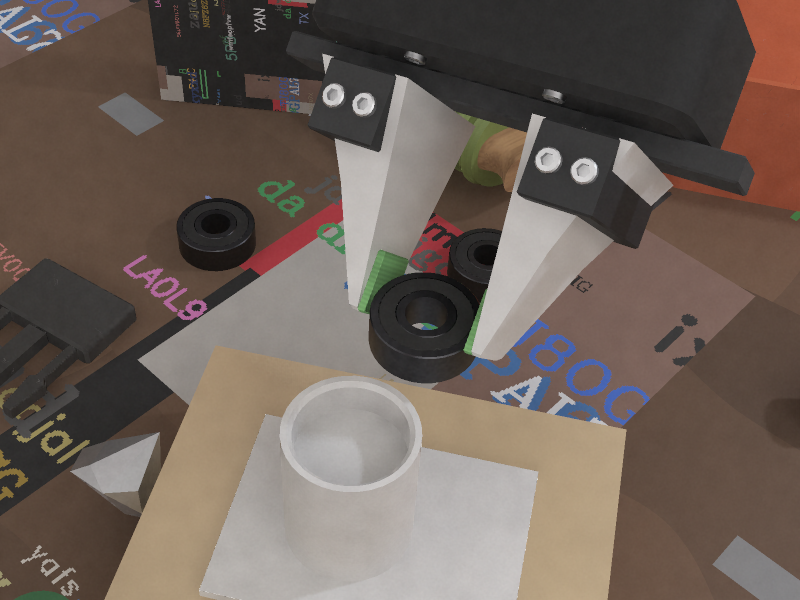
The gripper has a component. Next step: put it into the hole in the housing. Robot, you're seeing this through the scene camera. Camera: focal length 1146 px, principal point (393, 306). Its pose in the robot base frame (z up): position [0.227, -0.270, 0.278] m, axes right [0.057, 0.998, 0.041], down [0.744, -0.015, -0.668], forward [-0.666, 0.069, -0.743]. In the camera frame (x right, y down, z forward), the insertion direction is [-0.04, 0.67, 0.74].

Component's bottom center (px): (423, 339)
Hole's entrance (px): (351, 431)
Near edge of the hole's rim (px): (346, 481)
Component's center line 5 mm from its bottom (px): (425, 325)
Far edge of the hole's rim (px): (355, 384)
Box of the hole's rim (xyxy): [291, 384, 410, 481]
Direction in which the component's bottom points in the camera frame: [-0.04, 0.65, 0.76]
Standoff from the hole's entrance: 2.1 mm
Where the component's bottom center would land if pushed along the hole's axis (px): (423, 344)
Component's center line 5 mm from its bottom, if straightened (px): (425, 325)
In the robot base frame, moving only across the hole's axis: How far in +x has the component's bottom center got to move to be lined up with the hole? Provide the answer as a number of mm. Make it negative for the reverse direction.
24.7
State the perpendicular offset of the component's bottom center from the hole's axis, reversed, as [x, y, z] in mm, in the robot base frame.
[24.7, -17.9, 0.0]
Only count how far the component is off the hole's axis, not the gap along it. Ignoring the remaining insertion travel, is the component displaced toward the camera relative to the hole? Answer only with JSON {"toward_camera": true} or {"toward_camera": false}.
{"toward_camera": false}
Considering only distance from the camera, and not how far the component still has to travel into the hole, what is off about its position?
It is too far from the camera
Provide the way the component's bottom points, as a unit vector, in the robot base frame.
[-0.03, 0.00, -1.00]
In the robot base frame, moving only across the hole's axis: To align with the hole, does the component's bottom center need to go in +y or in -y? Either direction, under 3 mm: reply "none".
-y
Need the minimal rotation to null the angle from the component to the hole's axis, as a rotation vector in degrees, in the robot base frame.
[0, -2, 0]
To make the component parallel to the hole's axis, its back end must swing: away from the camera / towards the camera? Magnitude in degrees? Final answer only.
Away, 2°
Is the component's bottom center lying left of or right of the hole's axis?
Right
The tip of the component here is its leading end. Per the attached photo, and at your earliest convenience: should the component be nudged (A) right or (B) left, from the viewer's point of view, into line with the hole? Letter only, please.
B
